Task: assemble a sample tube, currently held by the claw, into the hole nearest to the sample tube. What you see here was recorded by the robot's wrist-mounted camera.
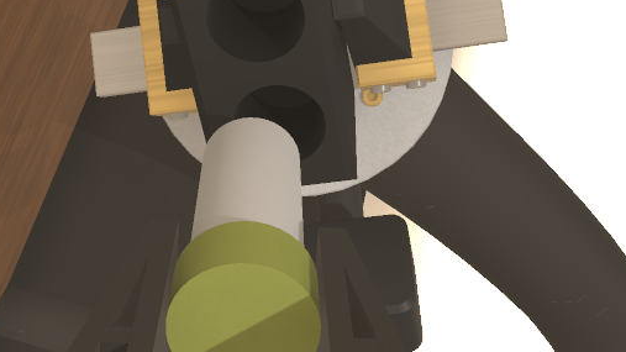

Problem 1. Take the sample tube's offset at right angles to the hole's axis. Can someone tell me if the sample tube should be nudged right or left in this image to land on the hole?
It should be nudged right.

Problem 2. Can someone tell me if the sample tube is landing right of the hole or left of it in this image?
It's landing left of it.

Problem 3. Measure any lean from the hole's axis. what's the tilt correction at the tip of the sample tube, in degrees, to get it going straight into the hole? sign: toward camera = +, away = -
+7°

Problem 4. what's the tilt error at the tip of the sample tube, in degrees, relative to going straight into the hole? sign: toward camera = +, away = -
-7°

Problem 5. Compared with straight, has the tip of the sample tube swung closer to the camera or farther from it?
farther

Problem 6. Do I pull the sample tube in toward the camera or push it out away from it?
Push it out away from the camera, 0.7 mm.

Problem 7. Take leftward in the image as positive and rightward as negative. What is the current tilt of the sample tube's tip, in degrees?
2°
